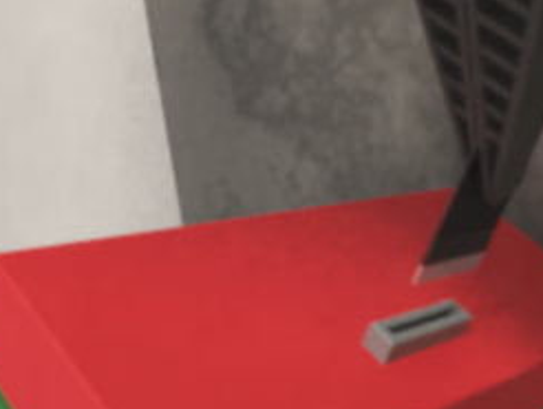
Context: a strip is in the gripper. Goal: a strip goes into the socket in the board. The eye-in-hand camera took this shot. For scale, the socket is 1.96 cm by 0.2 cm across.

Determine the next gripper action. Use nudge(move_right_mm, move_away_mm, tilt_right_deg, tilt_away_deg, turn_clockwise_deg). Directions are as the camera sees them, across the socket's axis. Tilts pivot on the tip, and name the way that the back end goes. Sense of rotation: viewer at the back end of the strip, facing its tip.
nudge(0.0, 0.0, 0, 0, 0)
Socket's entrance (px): (424, 319)
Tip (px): (445, 275)
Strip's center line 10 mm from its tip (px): (466, 231)
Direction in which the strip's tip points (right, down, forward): [-0.39, 0.85, 0.37]
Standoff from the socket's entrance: 10.7 mm
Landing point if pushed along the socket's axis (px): (424, 319)
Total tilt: 0.0°
